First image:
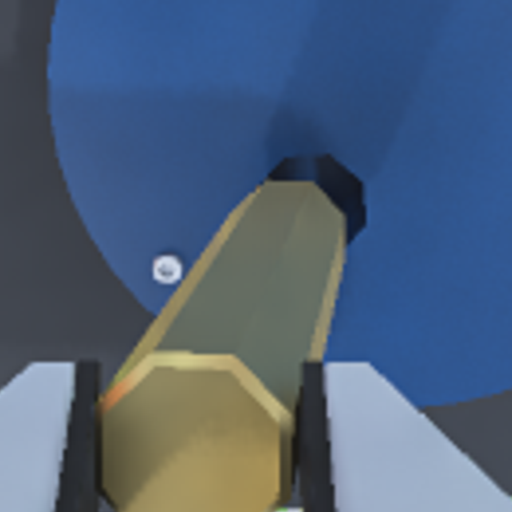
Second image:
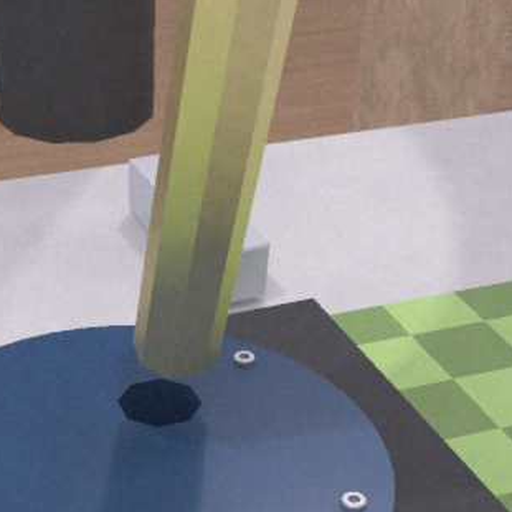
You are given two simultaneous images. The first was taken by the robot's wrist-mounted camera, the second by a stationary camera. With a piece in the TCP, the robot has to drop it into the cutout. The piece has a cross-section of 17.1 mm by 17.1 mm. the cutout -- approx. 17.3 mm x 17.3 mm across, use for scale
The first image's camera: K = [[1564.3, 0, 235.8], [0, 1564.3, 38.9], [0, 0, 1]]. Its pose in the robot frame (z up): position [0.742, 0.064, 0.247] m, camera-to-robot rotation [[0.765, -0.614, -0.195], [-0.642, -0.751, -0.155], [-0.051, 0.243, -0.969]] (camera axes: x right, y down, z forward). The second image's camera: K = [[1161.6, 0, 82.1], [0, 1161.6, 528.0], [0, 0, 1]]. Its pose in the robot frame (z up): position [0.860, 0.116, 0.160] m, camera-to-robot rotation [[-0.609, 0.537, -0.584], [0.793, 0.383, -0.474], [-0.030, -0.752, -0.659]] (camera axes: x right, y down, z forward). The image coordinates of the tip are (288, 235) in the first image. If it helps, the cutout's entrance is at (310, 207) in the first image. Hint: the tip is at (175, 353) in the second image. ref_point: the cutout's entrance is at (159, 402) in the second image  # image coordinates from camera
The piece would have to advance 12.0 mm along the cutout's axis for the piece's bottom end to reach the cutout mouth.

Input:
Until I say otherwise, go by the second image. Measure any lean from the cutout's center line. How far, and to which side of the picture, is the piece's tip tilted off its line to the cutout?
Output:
6° to the left

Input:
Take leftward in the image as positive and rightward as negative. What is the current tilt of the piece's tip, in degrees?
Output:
6°

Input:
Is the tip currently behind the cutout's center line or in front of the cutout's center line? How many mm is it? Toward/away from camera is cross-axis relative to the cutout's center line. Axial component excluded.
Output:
1 mm behind

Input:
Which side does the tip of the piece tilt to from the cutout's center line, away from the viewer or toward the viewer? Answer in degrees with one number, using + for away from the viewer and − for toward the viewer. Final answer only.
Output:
+10

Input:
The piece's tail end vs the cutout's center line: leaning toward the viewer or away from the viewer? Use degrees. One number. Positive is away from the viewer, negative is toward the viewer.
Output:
-10
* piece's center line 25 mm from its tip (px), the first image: (273, 268)
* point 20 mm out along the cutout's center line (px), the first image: (310, 254)
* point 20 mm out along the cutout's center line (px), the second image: (160, 323)
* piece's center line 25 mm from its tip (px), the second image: (192, 258)
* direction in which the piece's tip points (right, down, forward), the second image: [-0.07, 0.62, 0.78]
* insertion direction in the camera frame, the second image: [0.03, 0.75, 0.66]
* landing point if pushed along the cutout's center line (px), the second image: (173, 399)
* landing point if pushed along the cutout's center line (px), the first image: (289, 208)

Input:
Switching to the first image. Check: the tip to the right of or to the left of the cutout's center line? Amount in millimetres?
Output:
3 mm left

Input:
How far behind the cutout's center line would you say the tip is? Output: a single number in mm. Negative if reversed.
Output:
0

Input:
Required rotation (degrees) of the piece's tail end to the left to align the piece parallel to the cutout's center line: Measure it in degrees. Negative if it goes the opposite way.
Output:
-4

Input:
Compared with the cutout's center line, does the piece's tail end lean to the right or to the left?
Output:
left
